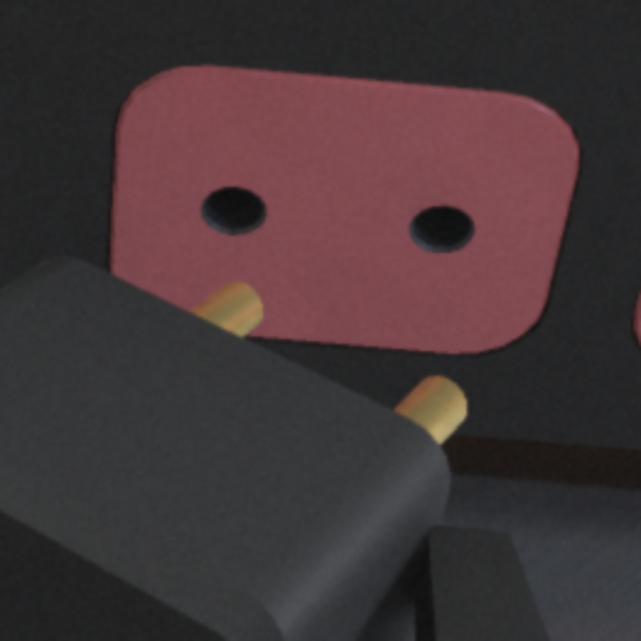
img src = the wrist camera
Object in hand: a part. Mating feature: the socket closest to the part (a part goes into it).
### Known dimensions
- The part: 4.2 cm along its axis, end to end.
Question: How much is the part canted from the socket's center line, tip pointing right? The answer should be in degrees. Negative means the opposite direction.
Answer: +29

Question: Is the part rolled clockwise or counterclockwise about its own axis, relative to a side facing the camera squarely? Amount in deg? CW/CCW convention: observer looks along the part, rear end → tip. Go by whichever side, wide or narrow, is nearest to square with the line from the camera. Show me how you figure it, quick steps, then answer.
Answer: Across its tip, its midline runs from (222, 292) to (468, 409)
Square to the camera, that would run from (248, 241) to (437, 460)
So it's rolled about 30° counterclockwise
Final answer: 30° counterclockwise

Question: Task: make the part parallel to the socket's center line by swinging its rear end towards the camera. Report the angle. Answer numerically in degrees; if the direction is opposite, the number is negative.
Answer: -18

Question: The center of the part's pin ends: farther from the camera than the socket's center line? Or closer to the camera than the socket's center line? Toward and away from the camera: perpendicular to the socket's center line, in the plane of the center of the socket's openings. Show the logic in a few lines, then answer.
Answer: Tip at (341, 349), socket at (338, 220)
Gap along the axis ≈ 19.5 mm
Pushed straight in, it lands at (344, 185)
Its miss has a component of 34.7 px closer to the camera
Scale that way ≈ 8.17 px/mm
Offset = 34.7 / 8.17 = 4.2 mm
Final answer: closer

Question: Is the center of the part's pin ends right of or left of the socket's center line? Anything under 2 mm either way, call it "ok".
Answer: ok

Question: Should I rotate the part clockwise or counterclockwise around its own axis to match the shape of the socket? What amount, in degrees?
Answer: 0°

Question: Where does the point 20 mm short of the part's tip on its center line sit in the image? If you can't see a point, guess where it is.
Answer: (208, 468)

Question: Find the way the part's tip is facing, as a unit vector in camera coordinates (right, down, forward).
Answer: [0.50, -0.27, 0.82]

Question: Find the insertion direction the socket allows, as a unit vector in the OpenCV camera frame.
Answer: [0.03, -0.59, 0.81]

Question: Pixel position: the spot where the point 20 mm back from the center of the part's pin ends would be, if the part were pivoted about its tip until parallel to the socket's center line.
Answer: (338, 555)
